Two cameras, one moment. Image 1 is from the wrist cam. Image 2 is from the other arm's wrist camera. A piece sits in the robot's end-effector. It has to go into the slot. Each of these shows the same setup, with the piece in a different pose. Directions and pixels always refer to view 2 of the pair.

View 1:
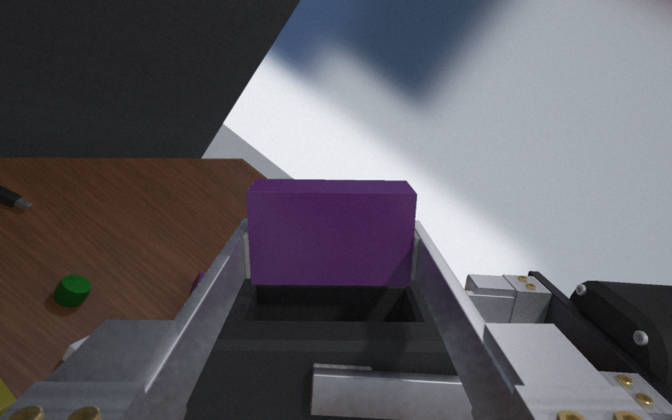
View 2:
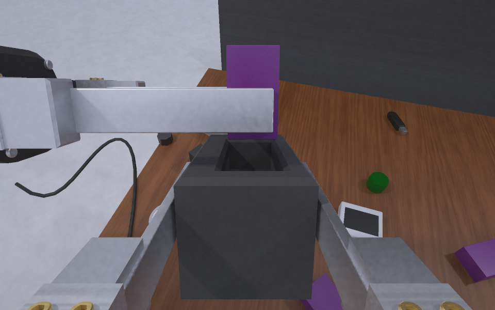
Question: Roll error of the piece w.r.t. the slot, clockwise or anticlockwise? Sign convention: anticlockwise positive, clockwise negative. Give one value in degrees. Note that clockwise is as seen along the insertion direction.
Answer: 0.0

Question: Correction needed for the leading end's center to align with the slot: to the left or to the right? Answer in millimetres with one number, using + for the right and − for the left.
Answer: 0

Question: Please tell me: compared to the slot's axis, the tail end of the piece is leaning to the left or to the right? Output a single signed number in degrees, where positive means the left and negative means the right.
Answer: 0.0
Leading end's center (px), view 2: (251, 128)

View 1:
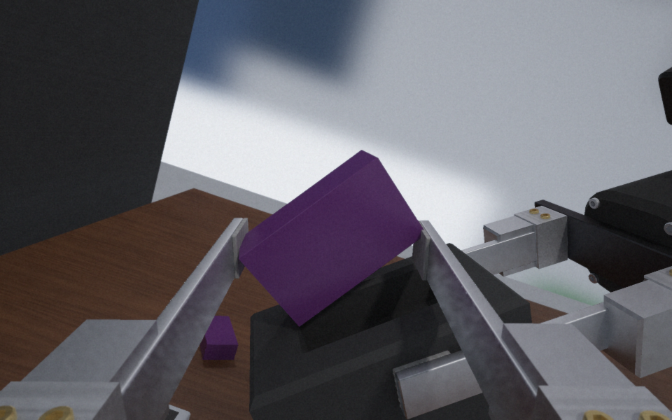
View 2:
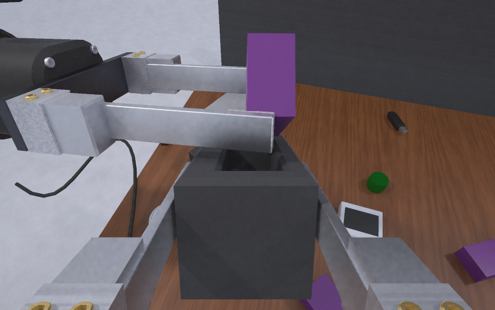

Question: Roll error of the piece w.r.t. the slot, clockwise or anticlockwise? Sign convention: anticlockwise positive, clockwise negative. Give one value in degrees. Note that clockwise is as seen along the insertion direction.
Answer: 0.6

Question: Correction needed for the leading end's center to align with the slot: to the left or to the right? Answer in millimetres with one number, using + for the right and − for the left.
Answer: -7
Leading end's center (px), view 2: (265, 128)

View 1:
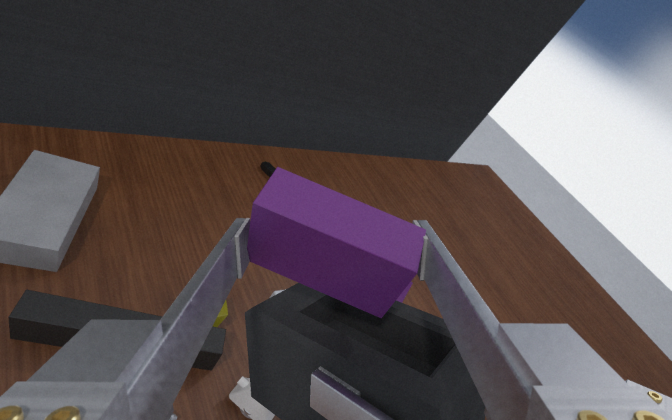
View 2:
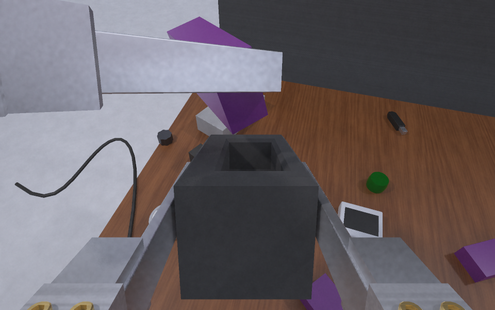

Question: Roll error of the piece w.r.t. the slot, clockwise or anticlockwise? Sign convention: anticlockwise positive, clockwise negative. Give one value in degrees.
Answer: 24.8

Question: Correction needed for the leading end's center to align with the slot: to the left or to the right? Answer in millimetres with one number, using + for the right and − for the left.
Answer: 13

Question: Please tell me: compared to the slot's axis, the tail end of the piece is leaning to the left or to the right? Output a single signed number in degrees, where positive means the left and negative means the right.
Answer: 15.1
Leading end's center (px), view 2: (225, 100)

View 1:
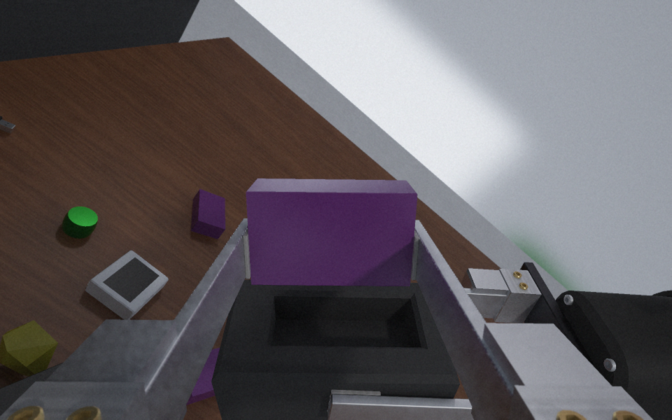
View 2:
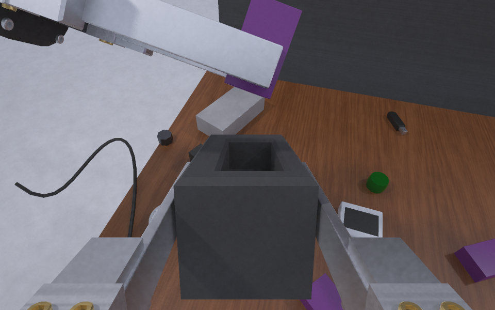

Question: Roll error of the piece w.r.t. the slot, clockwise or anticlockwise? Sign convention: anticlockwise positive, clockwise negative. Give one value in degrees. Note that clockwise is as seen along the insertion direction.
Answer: -1.2

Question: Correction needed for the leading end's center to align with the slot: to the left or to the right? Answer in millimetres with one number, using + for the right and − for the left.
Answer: 2

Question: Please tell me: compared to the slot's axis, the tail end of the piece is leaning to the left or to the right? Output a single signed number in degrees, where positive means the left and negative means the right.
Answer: -19.4
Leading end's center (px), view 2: (247, 91)
